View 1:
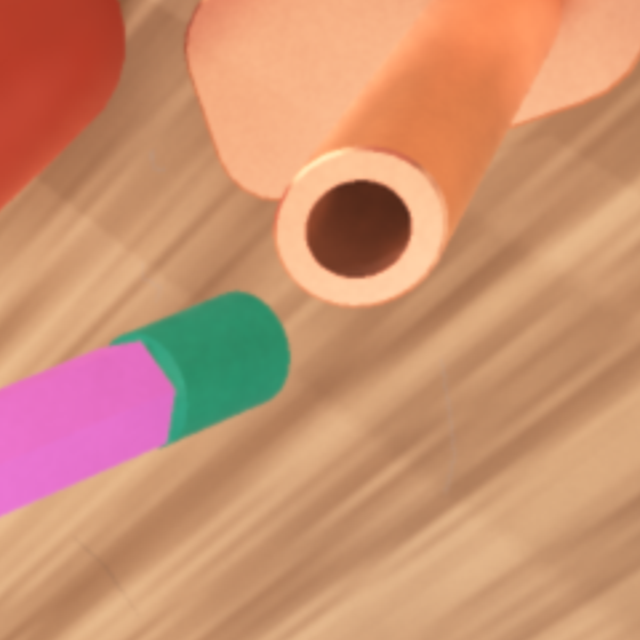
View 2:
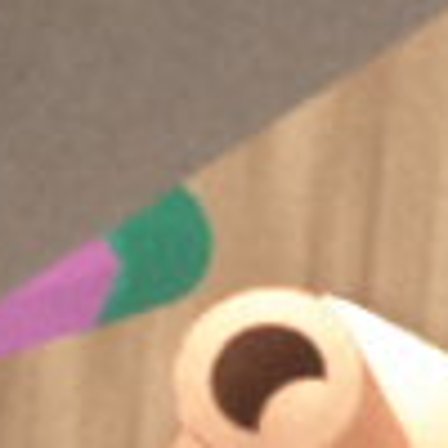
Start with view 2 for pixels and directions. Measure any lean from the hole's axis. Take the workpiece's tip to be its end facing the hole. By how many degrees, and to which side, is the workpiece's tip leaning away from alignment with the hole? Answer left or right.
22.8 degrees, right
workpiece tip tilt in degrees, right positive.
22.8
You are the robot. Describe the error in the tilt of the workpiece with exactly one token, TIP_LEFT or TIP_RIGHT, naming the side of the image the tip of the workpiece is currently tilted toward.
TIP_RIGHT
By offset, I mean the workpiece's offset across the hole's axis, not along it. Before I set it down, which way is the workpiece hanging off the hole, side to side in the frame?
Left
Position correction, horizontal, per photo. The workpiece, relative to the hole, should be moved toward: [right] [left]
Right
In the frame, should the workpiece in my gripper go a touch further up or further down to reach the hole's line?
down
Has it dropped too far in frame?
No
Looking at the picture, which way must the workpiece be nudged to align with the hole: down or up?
Down
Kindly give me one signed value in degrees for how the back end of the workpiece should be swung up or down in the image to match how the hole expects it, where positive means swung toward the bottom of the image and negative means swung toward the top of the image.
-16.6°
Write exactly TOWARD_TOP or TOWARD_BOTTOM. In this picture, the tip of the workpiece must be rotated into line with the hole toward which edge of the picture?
TOWARD_BOTTOM
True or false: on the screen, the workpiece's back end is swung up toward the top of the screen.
False
